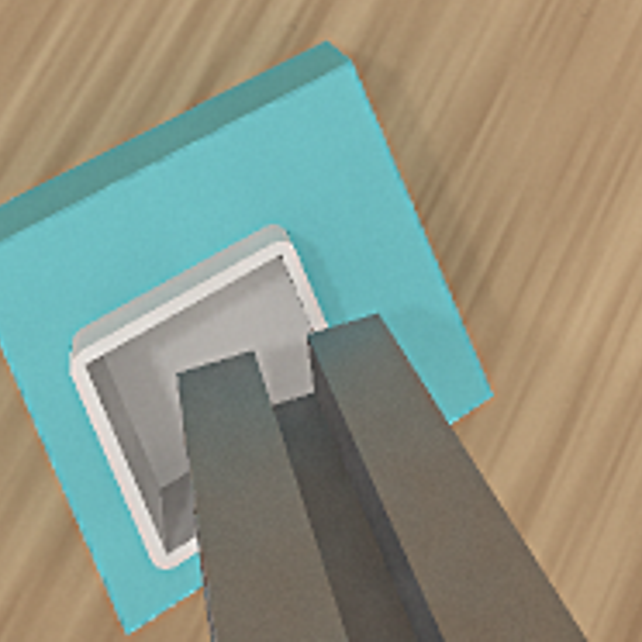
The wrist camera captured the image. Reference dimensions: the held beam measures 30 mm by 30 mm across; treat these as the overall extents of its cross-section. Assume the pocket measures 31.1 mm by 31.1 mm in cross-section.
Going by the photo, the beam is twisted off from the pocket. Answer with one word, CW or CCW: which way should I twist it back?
CCW

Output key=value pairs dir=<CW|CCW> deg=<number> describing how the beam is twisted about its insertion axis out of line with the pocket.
dir=CW deg=15

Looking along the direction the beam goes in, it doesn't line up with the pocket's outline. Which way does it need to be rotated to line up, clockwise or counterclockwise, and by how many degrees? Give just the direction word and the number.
counterclockwise 15

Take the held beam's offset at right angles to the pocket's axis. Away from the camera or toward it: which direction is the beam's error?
Away from the camera.

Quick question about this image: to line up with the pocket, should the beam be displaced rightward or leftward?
It should be displaced leftward.

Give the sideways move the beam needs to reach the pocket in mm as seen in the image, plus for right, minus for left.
-7.5 mm
